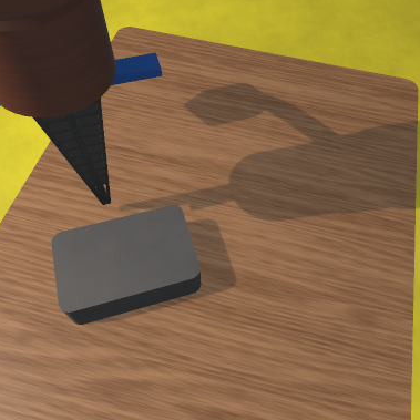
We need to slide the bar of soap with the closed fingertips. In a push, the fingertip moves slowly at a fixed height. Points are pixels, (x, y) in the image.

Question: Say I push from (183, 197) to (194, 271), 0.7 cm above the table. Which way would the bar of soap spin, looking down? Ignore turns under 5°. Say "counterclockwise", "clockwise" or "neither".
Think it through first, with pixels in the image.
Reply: In the image, it goes mostly down.
The center of mass is at (128, 263).
The push's line passes right of the center of mass.
Pushing down, right of the center of mass, turns it clockwise.
Answer: clockwise
